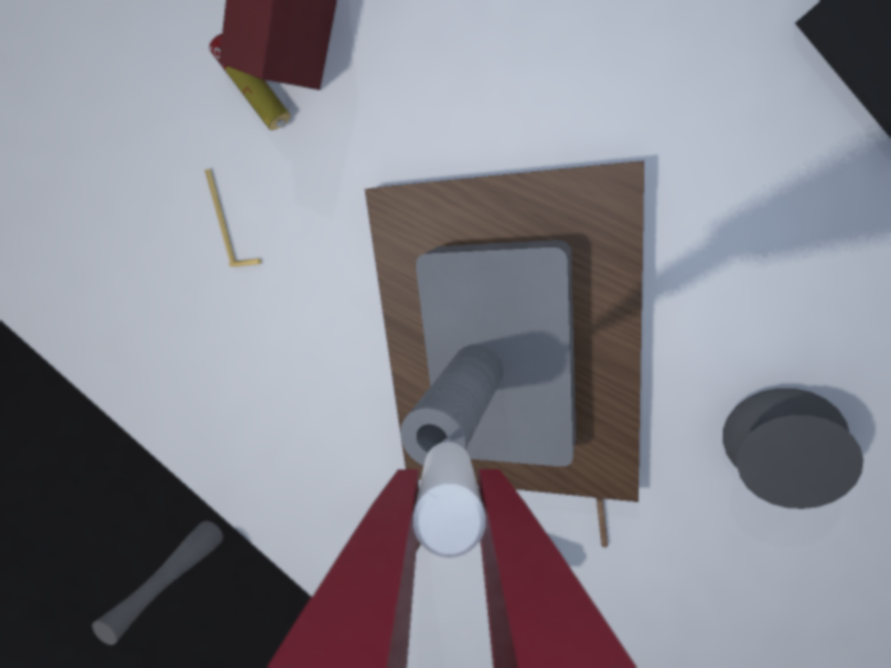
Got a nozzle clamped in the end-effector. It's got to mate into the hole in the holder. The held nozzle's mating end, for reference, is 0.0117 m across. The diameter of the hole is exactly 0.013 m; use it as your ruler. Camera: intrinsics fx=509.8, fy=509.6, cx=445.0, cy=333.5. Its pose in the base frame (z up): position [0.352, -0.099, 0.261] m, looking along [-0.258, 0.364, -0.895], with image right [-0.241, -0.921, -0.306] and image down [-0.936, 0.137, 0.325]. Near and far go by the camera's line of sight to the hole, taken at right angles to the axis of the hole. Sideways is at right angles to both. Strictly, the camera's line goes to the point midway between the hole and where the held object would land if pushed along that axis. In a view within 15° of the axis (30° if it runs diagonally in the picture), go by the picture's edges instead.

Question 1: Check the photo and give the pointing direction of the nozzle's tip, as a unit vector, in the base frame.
[-0.32, 0.37, -0.87]
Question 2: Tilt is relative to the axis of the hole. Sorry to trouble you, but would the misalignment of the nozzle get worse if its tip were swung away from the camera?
Yes
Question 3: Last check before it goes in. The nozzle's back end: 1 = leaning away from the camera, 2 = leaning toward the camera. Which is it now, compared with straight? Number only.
2
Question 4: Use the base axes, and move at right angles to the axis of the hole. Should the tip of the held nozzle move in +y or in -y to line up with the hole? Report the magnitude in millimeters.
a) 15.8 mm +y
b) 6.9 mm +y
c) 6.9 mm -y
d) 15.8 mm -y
b
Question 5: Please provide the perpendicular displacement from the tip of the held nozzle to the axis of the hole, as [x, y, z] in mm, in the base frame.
[0.1, 6.9, 0.0]
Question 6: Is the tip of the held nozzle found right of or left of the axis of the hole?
Right
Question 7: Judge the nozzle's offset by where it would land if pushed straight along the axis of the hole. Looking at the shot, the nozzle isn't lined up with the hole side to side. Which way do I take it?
Left
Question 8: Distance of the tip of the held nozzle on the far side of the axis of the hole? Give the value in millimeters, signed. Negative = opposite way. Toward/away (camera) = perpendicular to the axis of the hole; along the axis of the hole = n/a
-4.5
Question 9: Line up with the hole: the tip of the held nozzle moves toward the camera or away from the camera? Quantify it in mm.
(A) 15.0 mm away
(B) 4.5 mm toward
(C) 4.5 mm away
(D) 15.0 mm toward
C
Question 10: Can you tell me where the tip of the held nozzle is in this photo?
[447, 441]
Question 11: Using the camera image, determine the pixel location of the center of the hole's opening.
[432, 439]
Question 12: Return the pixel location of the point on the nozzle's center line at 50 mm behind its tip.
[447, 468]
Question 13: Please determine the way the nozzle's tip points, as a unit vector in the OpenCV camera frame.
[0.00, 0.07, 1.00]
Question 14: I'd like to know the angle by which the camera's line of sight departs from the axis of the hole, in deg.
36.6°
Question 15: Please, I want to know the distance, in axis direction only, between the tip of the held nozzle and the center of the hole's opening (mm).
2.2 mm
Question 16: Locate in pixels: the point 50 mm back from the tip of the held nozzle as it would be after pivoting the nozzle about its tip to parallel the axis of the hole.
[393, 533]
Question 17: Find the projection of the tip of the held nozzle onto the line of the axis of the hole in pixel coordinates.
[430, 442]
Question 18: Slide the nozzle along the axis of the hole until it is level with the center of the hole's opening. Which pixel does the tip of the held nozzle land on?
[449, 438]
